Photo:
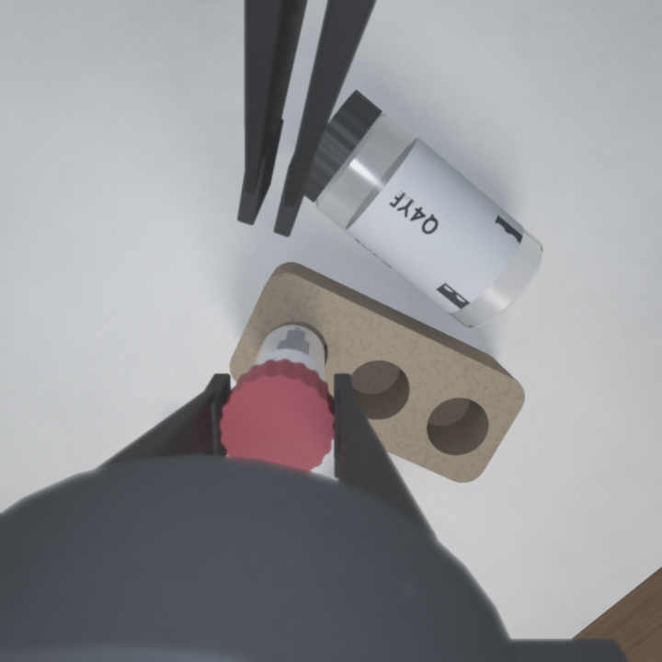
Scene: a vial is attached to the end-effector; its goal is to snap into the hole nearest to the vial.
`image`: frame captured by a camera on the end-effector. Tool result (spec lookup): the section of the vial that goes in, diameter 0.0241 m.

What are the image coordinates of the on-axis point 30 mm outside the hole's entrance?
(291, 378)
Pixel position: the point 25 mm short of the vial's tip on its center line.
(288, 377)
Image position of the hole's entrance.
(295, 352)
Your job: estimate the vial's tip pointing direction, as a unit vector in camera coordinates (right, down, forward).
[0.00, -0.25, 0.97]
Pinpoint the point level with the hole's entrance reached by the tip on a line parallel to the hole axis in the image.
(293, 352)
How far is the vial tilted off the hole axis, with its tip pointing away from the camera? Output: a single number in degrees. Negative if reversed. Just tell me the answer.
-1
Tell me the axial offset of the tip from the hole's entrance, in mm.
4
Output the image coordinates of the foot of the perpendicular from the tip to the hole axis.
(295, 356)
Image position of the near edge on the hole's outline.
(301, 321)
